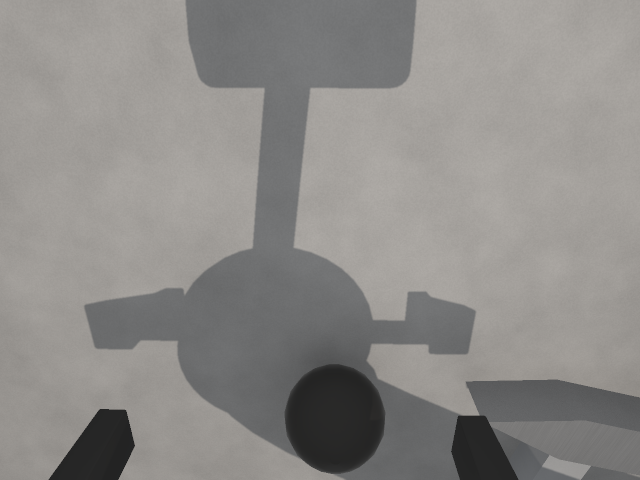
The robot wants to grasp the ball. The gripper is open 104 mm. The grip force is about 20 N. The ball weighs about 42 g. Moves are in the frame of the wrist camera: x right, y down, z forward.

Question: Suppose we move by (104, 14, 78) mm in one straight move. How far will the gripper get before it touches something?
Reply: About 92 mm

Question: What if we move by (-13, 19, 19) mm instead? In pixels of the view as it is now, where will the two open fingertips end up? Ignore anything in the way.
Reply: (118, 456) and (402, 461)

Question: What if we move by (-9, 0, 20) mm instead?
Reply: (130, 404) and (412, 409)

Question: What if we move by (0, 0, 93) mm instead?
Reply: (207, 352) and (399, 355)

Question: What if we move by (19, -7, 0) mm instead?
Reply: (188, 405) and (512, 411)

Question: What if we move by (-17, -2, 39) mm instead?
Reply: (132, 382) and (383, 386)

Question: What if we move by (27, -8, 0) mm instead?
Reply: (215, 403) and (539, 409)

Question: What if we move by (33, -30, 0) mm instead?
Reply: (232, 335) and (557, 340)
